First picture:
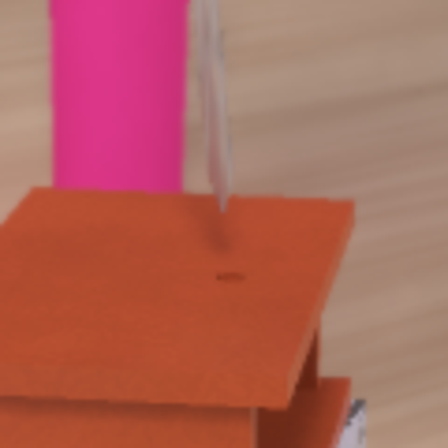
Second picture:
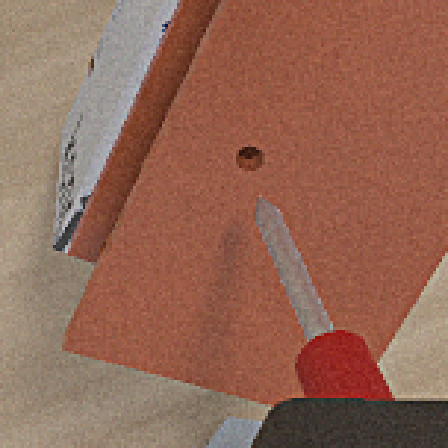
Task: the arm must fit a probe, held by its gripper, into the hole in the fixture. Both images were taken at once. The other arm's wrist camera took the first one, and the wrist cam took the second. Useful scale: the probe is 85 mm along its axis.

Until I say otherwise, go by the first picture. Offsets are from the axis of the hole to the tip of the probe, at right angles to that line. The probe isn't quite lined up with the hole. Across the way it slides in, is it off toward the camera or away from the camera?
away

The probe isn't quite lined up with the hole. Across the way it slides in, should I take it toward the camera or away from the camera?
toward

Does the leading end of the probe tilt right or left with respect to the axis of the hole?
Right

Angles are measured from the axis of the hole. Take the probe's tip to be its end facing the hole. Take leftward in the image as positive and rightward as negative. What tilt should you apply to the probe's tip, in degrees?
6°

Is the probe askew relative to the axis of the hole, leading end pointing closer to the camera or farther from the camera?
Farther

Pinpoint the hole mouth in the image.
x=231, y=277

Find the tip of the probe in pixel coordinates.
x=223, y=212

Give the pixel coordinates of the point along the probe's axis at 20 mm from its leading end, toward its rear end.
x=207, y=25

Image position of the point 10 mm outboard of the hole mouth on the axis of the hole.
x=232, y=182

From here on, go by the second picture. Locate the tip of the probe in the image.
x=259, y=198

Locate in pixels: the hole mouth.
x=250, y=159

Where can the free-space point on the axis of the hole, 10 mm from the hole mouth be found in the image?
x=258, y=203

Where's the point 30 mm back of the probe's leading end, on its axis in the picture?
x=327, y=350

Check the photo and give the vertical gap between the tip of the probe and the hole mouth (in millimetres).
6.5 mm

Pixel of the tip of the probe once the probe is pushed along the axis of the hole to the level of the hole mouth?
x=254, y=169

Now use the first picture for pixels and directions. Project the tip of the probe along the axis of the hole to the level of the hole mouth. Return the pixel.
x=223, y=273
